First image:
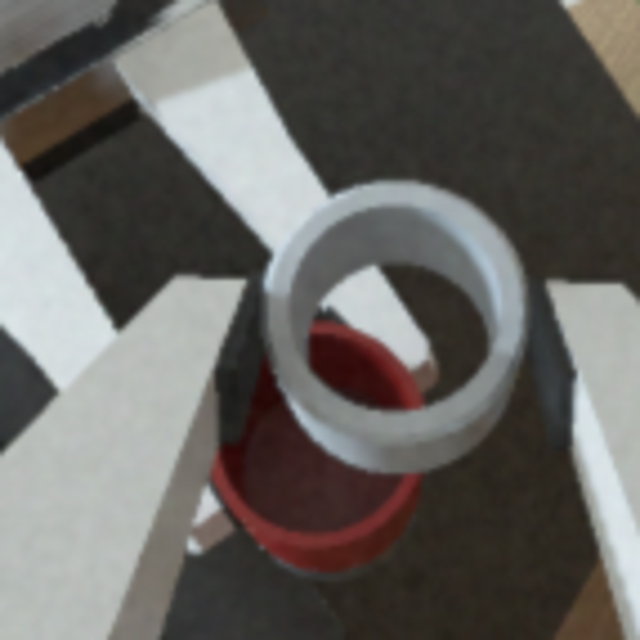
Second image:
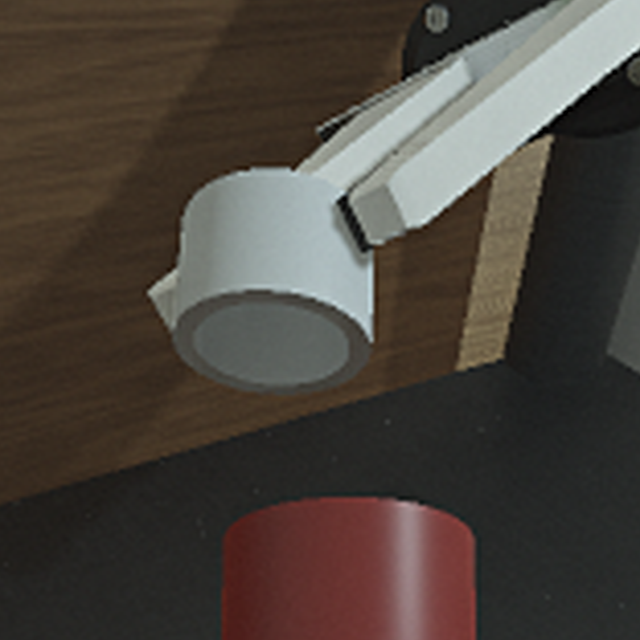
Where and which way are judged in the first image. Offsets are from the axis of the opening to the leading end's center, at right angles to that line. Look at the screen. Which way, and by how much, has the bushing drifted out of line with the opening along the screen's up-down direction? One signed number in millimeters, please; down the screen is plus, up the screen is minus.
-2.0 mm
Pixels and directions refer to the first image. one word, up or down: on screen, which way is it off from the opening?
up
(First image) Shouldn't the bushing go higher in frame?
No
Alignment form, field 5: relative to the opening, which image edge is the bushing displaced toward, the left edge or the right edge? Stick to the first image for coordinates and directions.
Right edge
